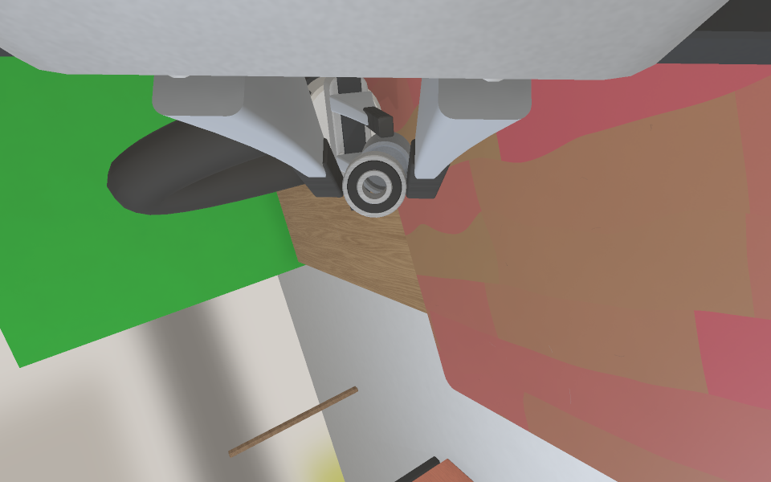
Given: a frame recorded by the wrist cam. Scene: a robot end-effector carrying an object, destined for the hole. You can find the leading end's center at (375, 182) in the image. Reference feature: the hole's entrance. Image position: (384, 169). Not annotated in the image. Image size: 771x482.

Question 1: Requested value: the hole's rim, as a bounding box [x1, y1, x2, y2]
[362, 146, 407, 190]

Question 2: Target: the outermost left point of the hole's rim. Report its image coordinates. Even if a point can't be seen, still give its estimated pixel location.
(362, 168)

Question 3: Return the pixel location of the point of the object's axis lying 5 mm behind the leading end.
(374, 186)

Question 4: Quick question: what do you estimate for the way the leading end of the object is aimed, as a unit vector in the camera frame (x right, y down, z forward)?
[0.01, -0.41, 0.91]

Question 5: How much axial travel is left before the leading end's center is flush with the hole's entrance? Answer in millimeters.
63 mm

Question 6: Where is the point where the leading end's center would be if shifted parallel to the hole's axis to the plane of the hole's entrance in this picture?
(386, 140)

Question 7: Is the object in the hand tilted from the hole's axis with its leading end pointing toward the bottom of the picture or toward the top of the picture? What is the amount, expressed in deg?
2 degrees down

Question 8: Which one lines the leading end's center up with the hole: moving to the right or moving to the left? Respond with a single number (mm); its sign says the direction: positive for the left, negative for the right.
1

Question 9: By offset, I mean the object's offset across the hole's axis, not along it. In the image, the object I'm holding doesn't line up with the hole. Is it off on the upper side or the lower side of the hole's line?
upper

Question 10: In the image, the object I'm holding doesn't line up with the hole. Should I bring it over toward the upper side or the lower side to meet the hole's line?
lower

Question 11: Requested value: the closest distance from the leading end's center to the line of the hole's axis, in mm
14
